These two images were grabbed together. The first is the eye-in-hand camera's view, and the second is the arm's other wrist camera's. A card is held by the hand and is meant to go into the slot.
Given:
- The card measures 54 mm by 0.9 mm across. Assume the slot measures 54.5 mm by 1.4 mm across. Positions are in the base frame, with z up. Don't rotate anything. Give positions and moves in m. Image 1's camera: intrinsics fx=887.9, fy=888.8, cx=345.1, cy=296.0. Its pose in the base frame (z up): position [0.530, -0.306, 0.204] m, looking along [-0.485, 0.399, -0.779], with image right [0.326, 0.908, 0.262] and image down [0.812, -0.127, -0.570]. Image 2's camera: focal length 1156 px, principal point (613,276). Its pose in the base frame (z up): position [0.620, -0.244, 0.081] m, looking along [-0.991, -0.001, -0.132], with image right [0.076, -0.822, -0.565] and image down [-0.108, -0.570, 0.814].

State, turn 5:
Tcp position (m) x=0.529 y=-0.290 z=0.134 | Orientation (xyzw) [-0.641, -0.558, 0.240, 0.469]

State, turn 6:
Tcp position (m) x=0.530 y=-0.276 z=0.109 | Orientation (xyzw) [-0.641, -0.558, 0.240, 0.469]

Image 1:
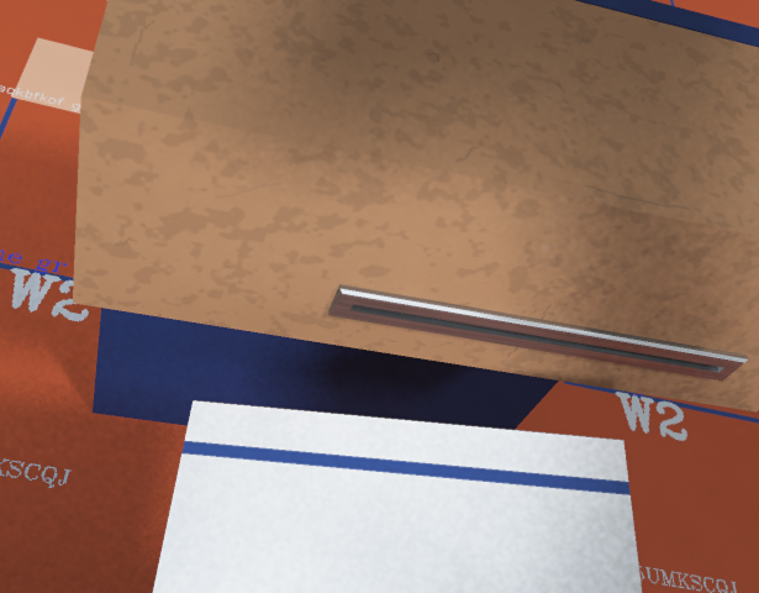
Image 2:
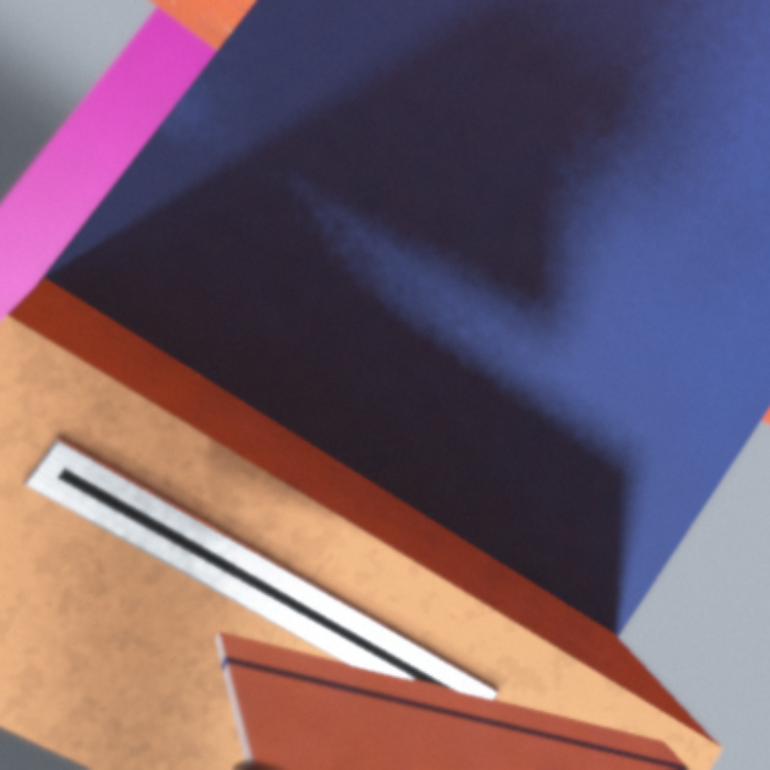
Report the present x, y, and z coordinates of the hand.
x=0.530 y=-0.276 z=0.109

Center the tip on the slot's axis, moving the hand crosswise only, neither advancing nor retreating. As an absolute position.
x=0.537 y=-0.258 z=0.113
